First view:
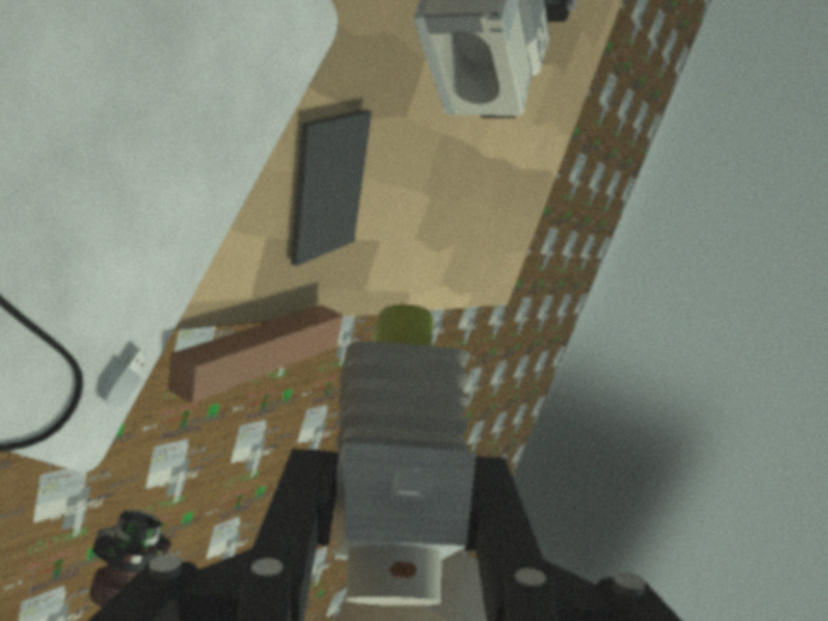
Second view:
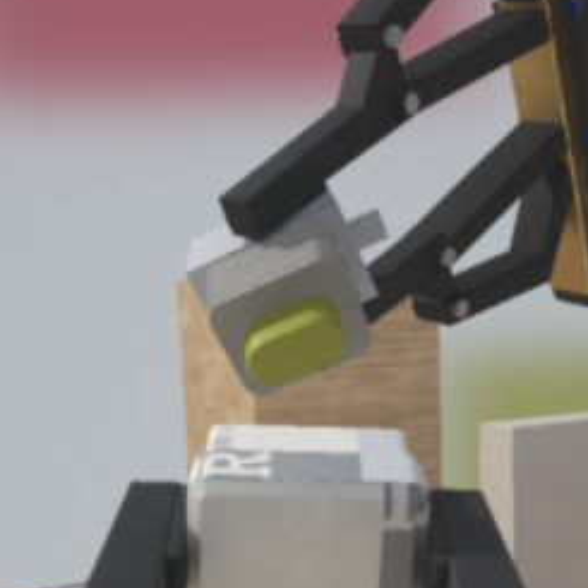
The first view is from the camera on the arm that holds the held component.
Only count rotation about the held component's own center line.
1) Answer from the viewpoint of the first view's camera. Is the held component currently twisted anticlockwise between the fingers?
No
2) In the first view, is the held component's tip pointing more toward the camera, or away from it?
Away
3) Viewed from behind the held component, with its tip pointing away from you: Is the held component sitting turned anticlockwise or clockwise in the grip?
Clockwise
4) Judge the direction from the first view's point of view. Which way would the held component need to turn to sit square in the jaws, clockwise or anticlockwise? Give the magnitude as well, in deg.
Anticlockwise, 6°
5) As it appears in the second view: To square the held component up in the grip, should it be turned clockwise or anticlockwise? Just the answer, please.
Clockwise
